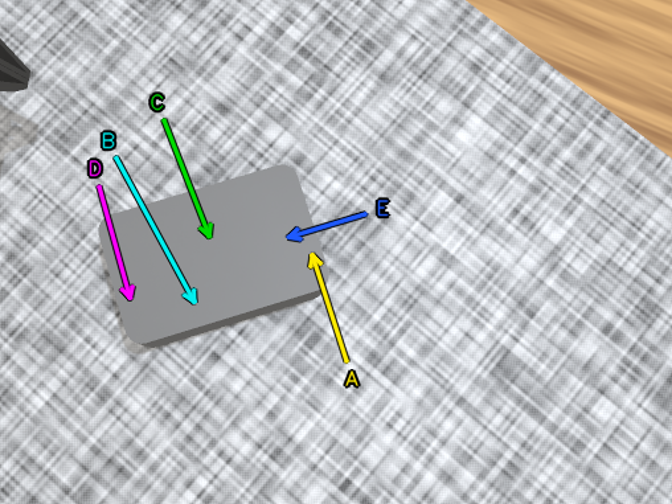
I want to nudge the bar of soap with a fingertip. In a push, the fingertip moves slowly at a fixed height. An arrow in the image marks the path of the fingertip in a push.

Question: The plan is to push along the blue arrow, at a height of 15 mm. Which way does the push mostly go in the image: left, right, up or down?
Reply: left

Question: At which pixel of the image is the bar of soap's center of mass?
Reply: [215, 258]

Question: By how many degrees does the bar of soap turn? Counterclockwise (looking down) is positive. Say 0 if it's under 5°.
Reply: 0
